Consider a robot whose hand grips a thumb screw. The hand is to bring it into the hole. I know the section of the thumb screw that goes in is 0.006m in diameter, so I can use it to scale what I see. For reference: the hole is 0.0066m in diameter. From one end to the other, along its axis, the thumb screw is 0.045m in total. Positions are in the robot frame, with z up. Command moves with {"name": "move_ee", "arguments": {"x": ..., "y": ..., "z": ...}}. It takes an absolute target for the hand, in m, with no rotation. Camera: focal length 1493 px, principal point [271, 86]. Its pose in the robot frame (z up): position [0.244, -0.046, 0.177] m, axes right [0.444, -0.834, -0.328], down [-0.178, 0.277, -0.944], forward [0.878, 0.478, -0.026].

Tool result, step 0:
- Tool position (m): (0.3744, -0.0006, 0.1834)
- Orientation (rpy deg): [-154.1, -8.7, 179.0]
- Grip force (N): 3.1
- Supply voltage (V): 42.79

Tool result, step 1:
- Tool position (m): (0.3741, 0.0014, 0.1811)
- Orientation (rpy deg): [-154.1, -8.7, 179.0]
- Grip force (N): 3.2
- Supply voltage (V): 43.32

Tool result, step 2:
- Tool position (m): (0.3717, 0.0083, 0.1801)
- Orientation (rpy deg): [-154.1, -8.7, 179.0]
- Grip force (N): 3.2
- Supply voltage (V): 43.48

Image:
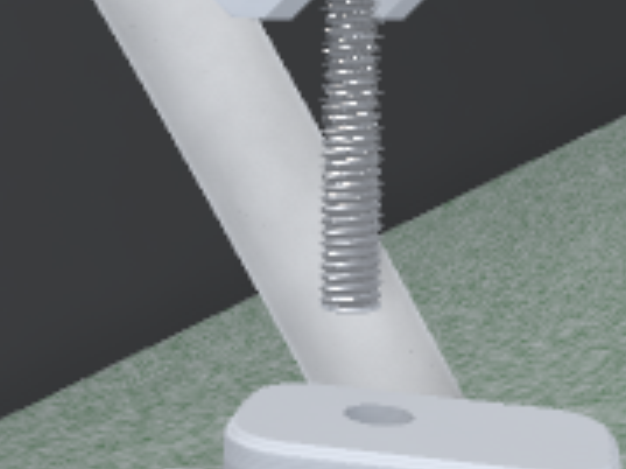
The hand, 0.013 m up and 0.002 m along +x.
{"name": "move_ee", "arguments": {"x": 0.3737, "y": 0.0083, "z": 0.1931}}
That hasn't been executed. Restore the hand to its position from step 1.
{"name": "move_ee", "arguments": {"x": 0.3741, "y": 0.0014, "z": 0.1811}}
